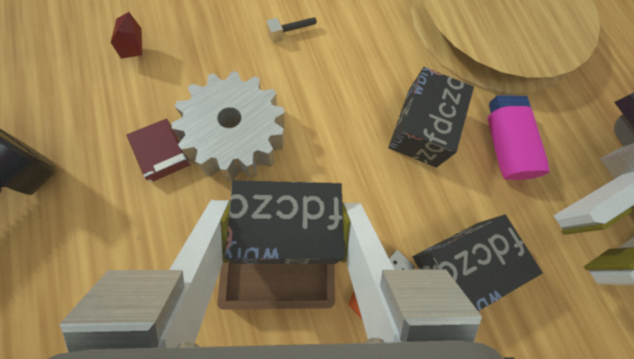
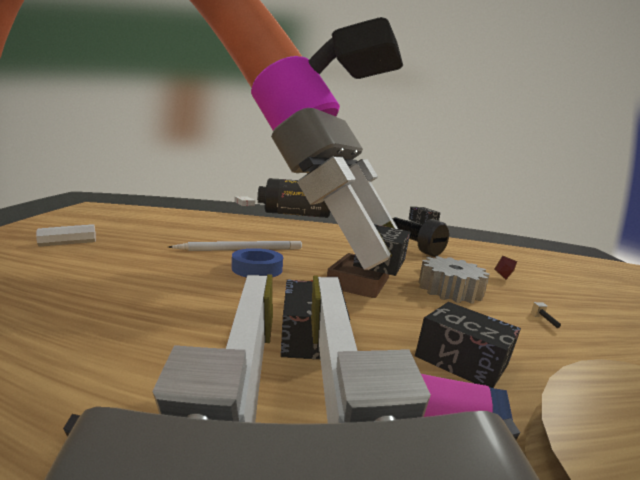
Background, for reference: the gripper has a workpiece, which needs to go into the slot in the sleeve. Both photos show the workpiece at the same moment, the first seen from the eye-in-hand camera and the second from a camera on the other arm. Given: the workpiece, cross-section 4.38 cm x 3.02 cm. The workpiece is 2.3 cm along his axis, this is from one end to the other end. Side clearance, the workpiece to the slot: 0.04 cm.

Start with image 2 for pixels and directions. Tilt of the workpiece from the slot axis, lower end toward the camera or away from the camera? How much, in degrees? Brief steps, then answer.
If it were straight, the workpiece would be seen about 73° from end-on
It's seen about 73° from end-on
Its back end leans 73 - 73 = 0°
Answer: 0°

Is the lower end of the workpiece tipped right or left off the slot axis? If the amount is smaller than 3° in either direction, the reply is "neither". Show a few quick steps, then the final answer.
Lower end at (380, 262)
20 mm back along its center line: (385, 236)
If it were straight, that would be at (384, 236)
The difference has a component of 0.9 px right
At about 1.39 px/mm, that's 0.9 / 1.39 = 0.6 mm
Its back end leans asin(0.6 / 20) = 2° that way, so its lower end points left
Answer: neither

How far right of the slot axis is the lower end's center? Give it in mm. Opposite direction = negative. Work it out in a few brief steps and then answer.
Lower end at (380, 262), slot at (361, 265)
Gap along the axis ≈ 6.0 mm
Pushed straight in, it lands at (379, 270)
Its miss has a component of 18.6 px right
Scale that way ≈ 1.34 px/mm
Offset = 18.6 / 1.34 = 13.9 mm
Answer: 13.9

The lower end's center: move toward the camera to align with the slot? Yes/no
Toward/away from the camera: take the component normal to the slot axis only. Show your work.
Lower end at (380, 262), slot at (361, 265)
Gap along the axis ≈ 6.0 mm
Pushed straight in, it lands at (379, 270)
Its miss has a component of 2.5 px toward the camera
Scale that way ≈ 0.41 px/mm
Offset = 2.5 / 0.41 = 6.1 mm
Answer: No
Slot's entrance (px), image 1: (278, 264)
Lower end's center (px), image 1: (286, 229)
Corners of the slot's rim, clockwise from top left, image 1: (231, 229), (326, 230), (327, 300), (225, 301)
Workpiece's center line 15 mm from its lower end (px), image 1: (286, 222)
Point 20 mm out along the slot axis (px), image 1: (277, 261)
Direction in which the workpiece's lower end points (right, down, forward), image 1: [-0.10, 0.34, 0.93]
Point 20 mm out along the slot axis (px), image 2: (365, 239)
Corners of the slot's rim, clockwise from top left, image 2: (332, 269), (350, 254), (387, 261), (374, 278)
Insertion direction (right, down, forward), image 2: [-0.10, 0.96, 0.28]
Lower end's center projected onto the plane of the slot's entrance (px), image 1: (286, 231)
